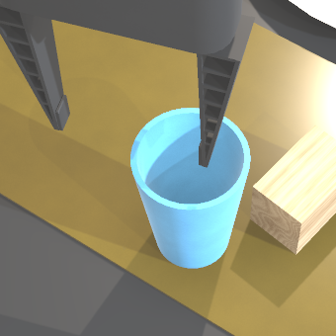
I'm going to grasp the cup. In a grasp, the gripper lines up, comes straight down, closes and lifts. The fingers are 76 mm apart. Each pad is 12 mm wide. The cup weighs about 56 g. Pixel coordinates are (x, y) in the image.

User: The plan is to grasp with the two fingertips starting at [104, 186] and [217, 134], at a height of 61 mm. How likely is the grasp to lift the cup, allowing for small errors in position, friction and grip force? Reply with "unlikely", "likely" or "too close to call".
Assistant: too close to call
